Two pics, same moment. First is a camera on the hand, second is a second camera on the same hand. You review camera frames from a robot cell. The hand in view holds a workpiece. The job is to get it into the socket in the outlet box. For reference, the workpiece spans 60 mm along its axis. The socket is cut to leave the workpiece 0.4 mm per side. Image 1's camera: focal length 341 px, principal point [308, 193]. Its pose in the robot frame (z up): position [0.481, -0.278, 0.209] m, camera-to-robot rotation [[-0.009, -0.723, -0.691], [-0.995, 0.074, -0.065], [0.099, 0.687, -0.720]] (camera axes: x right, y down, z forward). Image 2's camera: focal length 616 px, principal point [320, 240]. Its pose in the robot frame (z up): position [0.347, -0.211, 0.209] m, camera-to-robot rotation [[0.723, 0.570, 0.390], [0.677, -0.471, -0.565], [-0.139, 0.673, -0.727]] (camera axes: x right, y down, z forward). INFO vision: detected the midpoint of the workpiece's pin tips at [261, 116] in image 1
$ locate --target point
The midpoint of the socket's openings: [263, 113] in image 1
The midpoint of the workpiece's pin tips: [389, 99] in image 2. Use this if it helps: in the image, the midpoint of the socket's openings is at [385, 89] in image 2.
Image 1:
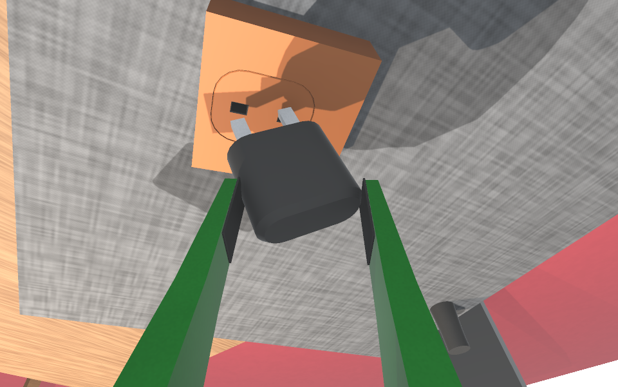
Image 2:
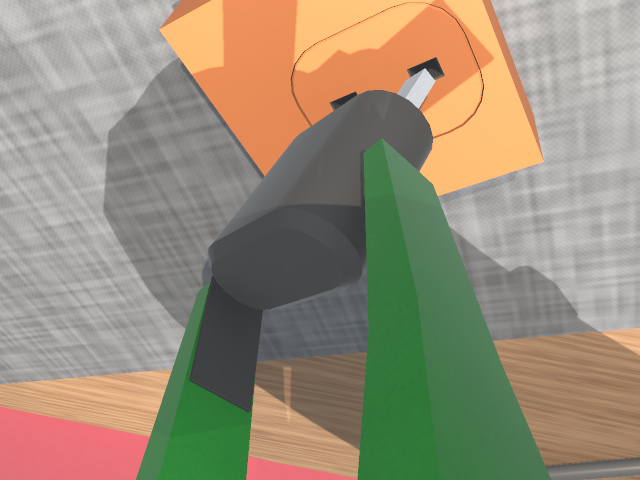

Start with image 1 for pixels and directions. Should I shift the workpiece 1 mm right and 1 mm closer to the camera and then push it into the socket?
No. That move goes the wrong way. Swing the workpiece's back end 18 degrees left and 7 degrees closer to the camera, pivoting on its leading end. Twist it 17 degrees clockwise, as seen from its back end. Move the workpiece 1 mm right and 1 mm farther from the camera. Then guide it straight in.
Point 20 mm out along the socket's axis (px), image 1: [263, 138]
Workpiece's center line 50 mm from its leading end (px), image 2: [296, 236]
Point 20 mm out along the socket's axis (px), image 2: [380, 132]
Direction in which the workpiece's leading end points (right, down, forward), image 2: [0.44, -0.69, 0.58]
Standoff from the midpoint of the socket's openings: 4 mm
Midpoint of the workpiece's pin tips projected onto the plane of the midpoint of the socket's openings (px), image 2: [390, 90]
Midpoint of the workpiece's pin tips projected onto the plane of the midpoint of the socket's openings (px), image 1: [261, 111]
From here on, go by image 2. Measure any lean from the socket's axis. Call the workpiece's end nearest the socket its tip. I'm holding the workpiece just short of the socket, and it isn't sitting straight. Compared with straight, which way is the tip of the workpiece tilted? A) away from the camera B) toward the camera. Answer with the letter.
B
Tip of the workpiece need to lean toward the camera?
No
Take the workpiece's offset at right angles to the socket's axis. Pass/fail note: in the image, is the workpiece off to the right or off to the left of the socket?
Off to the right
